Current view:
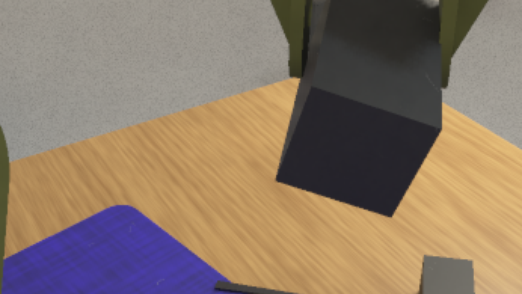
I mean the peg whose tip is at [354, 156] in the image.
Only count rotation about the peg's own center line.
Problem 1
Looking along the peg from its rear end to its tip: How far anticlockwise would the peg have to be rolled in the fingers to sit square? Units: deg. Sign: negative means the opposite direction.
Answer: -17.2

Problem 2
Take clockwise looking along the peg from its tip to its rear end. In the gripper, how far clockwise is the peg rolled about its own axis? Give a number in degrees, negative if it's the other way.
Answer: 17.2
